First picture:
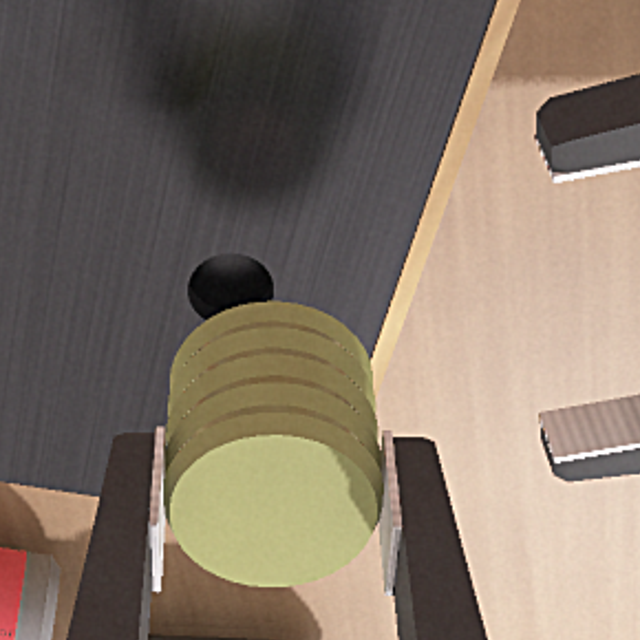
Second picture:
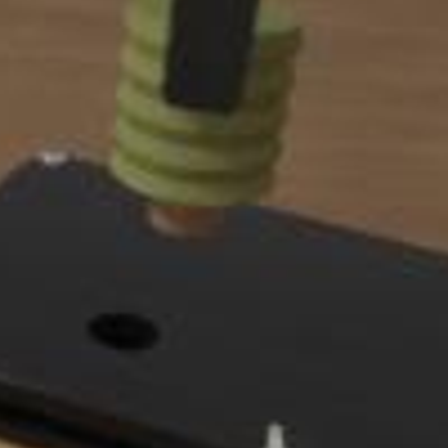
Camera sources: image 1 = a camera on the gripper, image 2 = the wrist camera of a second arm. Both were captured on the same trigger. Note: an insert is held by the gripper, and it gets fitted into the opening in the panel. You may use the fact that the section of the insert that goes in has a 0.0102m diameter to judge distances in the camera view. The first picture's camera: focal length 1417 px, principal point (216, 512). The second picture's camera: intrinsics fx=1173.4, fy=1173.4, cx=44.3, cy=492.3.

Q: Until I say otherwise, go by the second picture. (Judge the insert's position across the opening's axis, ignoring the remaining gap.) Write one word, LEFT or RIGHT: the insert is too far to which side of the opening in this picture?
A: RIGHT
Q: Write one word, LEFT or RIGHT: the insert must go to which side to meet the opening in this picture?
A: LEFT
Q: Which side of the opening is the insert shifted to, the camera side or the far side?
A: The camera side, 4.6 mm.
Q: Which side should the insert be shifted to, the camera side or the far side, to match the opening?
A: The far side, 4.6 mm.
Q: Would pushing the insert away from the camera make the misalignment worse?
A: No
